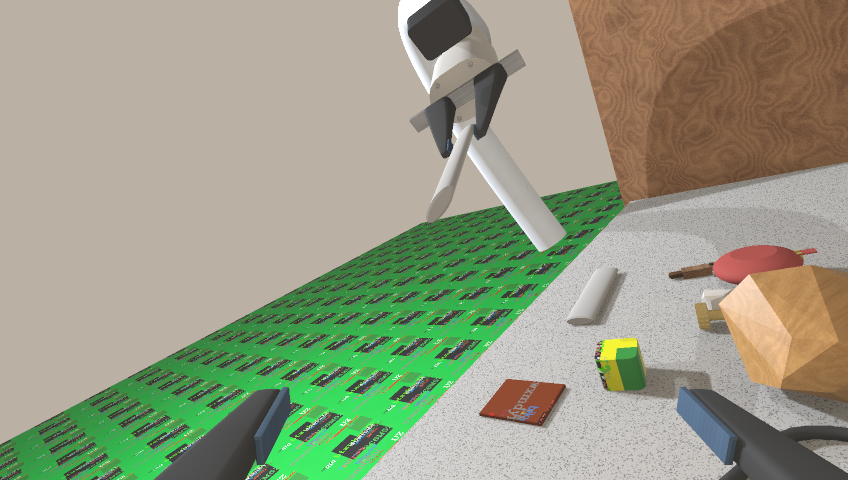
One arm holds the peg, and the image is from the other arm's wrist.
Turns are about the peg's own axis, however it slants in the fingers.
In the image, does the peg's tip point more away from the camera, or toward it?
toward
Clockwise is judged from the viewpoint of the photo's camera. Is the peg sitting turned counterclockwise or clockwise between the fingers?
counterclockwise
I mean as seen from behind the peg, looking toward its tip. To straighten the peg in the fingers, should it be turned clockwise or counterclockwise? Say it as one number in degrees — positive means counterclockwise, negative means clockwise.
28
